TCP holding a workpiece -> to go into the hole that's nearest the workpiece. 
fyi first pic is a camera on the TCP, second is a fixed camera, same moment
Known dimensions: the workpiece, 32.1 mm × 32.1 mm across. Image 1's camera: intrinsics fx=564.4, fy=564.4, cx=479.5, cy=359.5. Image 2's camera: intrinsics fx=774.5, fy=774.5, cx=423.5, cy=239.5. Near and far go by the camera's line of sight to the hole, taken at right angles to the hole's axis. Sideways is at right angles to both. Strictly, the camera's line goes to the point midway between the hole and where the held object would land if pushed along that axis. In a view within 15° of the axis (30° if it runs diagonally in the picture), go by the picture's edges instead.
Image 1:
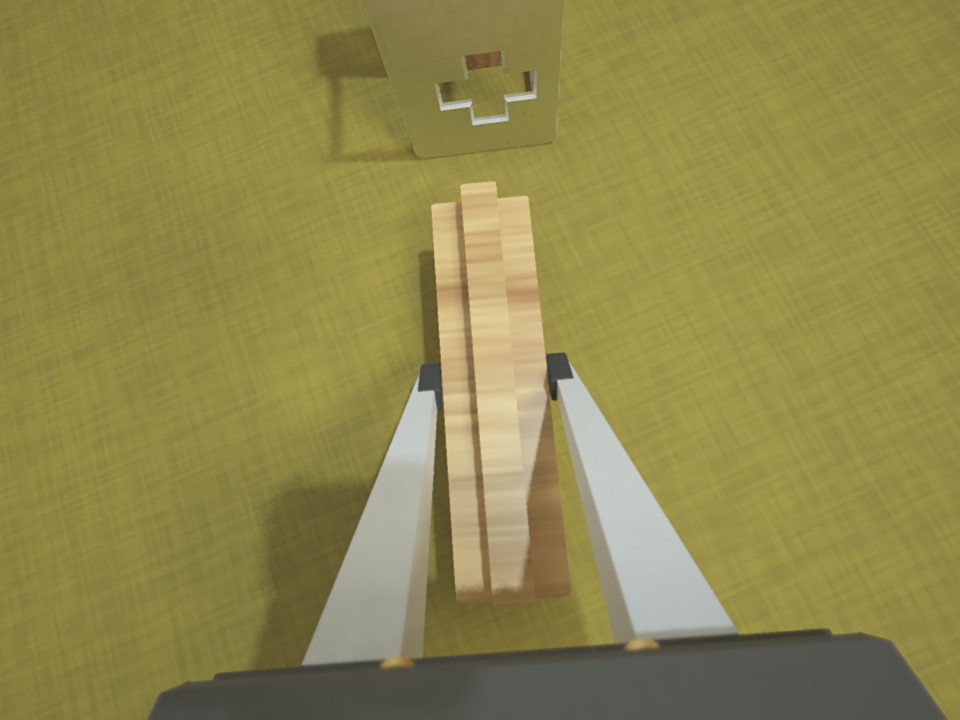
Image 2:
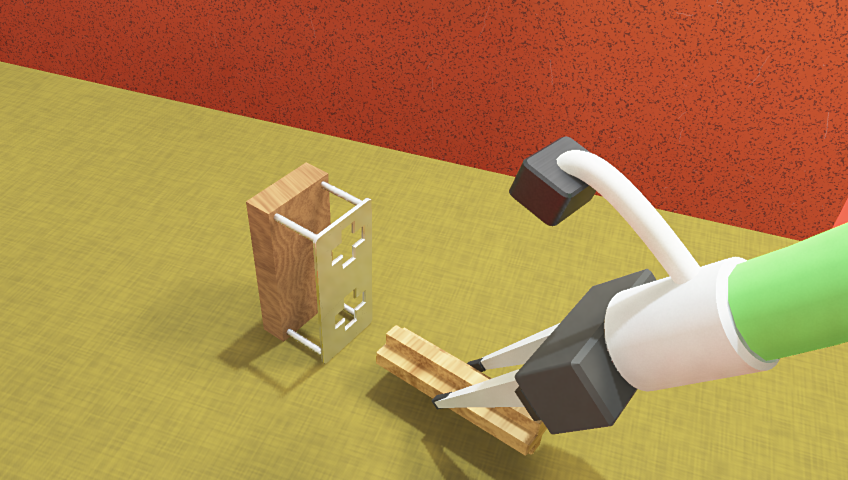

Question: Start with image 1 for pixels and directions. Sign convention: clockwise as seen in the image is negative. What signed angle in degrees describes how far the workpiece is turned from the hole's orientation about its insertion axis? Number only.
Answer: -2.8
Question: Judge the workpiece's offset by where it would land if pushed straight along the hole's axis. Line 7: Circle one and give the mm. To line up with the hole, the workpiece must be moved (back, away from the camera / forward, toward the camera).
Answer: Forward, toward the camera, 5 mm
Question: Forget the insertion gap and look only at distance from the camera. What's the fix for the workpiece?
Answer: Move it toward the camera.
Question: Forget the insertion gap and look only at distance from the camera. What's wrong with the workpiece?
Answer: Too far from the camera.
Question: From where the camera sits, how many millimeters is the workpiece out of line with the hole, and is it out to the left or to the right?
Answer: 6 mm, to the left
